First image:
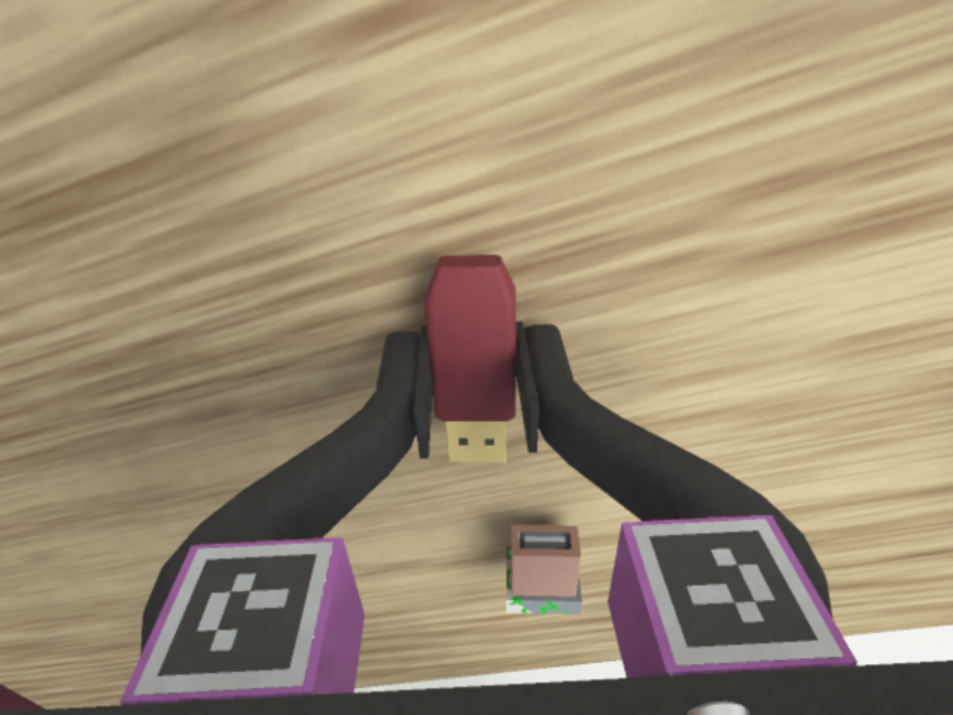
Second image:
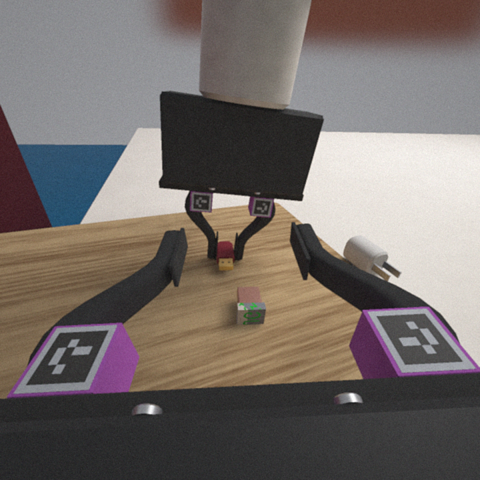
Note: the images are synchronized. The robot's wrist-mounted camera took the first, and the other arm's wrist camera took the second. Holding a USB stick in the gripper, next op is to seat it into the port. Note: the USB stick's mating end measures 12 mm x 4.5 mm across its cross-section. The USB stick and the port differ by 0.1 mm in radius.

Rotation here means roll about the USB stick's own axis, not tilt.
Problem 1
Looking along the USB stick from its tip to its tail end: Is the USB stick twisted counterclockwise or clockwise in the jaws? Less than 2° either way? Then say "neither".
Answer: Counterclockwise

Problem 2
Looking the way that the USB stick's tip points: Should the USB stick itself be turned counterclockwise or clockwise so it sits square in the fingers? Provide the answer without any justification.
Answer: Counterclockwise
